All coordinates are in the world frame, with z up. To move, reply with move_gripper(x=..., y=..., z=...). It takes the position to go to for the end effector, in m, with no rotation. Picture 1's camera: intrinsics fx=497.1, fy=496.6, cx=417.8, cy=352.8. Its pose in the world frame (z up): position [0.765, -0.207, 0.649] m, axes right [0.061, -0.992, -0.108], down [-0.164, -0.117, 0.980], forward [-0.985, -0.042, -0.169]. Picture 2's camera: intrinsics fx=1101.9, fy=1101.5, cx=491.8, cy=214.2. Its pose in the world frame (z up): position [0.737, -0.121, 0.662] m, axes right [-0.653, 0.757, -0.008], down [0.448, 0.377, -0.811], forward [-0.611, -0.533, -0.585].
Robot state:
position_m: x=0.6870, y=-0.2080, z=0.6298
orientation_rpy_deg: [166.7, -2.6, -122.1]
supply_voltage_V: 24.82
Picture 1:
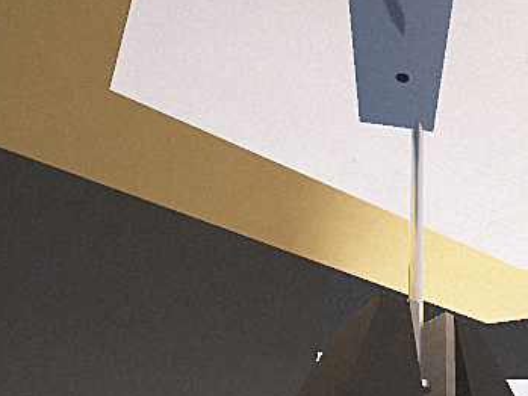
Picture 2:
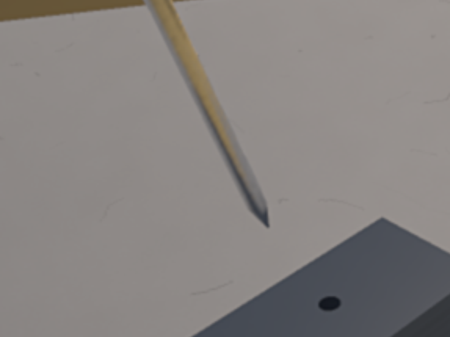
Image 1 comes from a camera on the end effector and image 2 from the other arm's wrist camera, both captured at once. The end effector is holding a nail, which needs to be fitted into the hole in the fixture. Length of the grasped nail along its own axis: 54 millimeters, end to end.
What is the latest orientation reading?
[166.7, -2.6, -122.1]
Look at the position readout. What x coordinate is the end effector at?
0.6870
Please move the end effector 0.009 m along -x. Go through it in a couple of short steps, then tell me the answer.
Now at x=0.6870, y=-0.2080, z=0.6298
Move by x=-0.0090, y=0.0000, z=0.0000
x: 0.6870 - 0.0090 = 0.6780
y: -0.2080 + 0.0000 = -0.2080
z: 0.6298 + 0.0000 = 0.6298
Answer: move_gripper(x=0.6780, y=-0.2080, z=0.6298)
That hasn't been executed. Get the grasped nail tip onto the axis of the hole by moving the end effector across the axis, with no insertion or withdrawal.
move_gripper(x=0.6829, y=-0.2039, z=0.6298)
